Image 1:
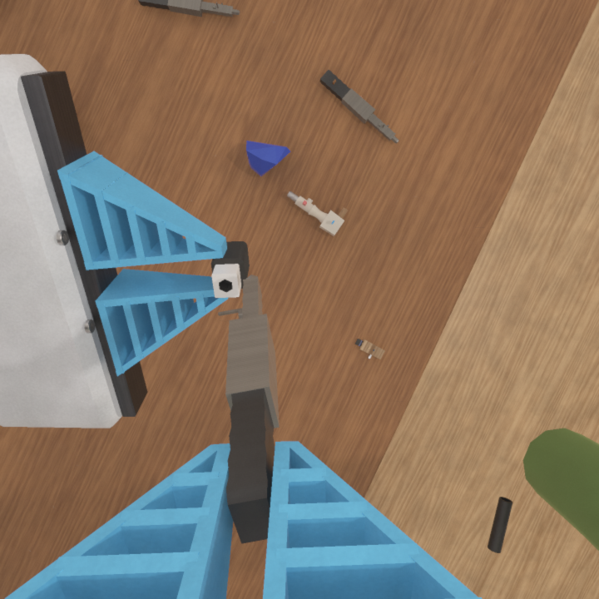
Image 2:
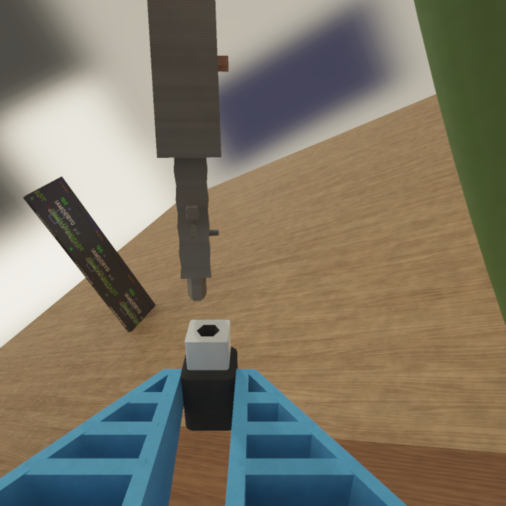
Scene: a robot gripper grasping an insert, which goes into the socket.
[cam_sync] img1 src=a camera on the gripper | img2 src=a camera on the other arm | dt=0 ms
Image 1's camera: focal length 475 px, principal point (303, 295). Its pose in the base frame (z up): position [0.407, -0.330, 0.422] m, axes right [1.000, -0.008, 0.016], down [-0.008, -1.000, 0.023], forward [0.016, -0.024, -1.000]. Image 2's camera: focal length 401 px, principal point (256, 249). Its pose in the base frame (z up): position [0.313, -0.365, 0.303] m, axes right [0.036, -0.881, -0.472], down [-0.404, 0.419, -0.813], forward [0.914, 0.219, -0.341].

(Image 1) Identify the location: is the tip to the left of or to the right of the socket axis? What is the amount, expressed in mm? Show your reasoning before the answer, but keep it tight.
Tip at (252, 278), socket at (225, 285)
Gap along the axis ≈ 2.4 mm
Pushed straight in, it lands at (253, 275)
Its miss has a component of 24.7 px right
Scale that way ≈ 3.09 px/mm
Offset = 24.7 / 3.09 = 8.0 mm
Final answer: 8.0 mm right
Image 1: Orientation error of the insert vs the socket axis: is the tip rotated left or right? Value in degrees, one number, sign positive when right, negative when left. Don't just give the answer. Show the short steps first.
Tip at (252, 278)
50 mm back along its center line: (253, 379)
If it were straight, that would be at (236, 379)
The difference has a component of 16.4 px right
At about 4.36 px/mm, that's 16.4 / 4.36 = 3.8 mm
Its tail end leans asin(3.8 / 50) = 4° that way, so its tip points left
Final answer: -4
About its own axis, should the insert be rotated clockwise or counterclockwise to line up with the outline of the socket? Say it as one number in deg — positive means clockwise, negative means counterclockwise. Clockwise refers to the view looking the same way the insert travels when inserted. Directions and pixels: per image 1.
6
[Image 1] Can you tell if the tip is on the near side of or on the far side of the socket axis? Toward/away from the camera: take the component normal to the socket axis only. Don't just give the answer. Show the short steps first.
Image 1: tip at (252, 278), socket at (225, 285)
Image 2: tip at (197, 298), socket at (208, 330)
Let g be the gap along the axis, d the offset away from image 1's camera, and s the offset to the right in image 1
s ≈ 8.0 mm
In image 1 it looks -4.3 mm out along the axis: 0.49 g + 0.87 d - 0.04 s = -4.3
In image 2 it looks 7.5 mm out along the axis: 0.82 g - 0.24 d + 0.52 s = 7.5
Solving: g = 2.3 mm, d = -5.9 mm
Final answer: near side
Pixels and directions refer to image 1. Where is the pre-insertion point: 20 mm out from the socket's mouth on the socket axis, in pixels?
(217, 318)
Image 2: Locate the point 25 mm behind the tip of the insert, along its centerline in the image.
(192, 192)
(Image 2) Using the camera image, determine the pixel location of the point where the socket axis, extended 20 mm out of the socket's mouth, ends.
(203, 244)
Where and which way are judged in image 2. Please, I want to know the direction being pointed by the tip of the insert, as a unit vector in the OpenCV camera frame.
[0.00, 0.94, 0.33]
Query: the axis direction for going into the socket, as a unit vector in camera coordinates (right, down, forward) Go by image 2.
[0.00, 0.91, 0.40]
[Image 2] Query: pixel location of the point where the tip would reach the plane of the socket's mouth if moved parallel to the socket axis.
(198, 307)
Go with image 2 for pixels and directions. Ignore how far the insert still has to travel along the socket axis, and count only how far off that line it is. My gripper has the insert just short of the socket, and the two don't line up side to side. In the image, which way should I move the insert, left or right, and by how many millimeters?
Right, 1.9 mm
